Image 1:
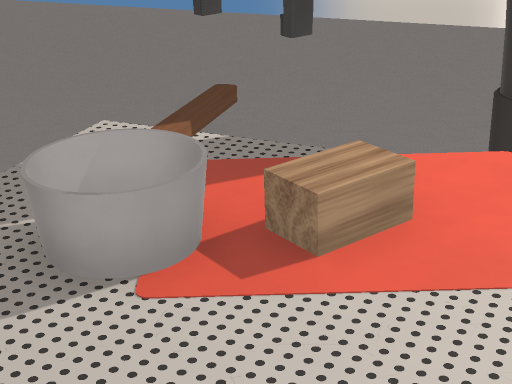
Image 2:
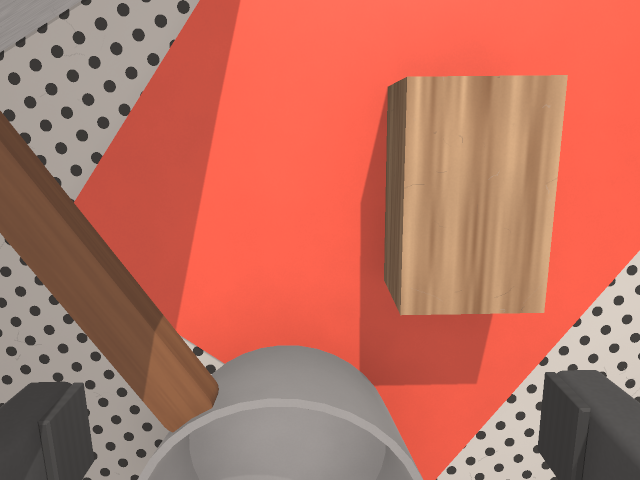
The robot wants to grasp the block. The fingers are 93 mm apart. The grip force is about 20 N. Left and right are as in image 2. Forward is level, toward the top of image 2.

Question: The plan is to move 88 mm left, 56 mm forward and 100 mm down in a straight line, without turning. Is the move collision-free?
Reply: No
